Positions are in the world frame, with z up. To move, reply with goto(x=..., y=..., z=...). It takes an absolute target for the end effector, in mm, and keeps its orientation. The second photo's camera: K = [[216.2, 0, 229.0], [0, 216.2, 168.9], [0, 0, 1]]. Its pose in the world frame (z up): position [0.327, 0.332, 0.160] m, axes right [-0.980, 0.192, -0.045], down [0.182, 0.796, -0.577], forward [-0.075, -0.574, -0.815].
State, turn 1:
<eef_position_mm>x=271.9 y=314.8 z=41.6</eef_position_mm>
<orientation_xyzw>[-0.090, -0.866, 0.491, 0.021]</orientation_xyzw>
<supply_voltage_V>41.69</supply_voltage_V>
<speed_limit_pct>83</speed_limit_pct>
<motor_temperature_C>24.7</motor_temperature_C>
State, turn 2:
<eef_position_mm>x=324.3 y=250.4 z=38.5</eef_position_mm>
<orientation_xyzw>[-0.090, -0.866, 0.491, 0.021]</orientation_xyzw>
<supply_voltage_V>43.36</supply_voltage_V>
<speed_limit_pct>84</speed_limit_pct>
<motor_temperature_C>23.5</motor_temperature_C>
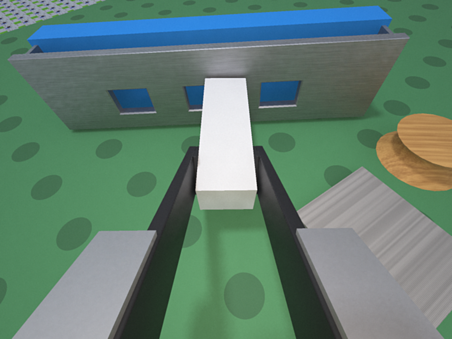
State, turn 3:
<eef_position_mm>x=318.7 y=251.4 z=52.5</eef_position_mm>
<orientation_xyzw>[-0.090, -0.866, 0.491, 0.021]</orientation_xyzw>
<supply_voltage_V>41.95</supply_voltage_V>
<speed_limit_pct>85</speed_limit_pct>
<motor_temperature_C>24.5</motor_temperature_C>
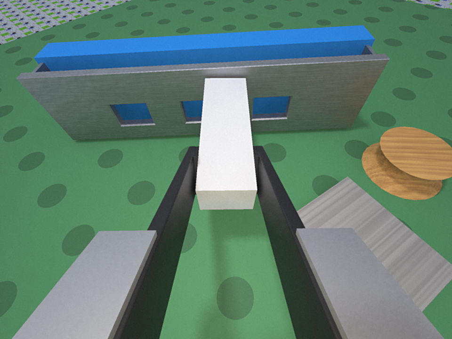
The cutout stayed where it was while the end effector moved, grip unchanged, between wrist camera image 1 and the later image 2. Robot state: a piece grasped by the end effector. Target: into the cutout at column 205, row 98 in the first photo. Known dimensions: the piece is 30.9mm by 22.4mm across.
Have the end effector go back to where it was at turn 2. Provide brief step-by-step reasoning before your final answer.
Now at x=318.7 y=251.4 z=52.5
Move by x=5.6 y=-1.0 z=-14.0
x: 318.7 + 5.6 = 324.3
y: 251.4 - 1.0 = 250.4
z: 52.5 - 14.0 = 38.5
Answer: goto(x=324.3, y=250.4, z=38.5)
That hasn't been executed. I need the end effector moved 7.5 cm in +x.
goto(x=393.7, y=251.4, z=52.5)
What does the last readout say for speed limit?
85%
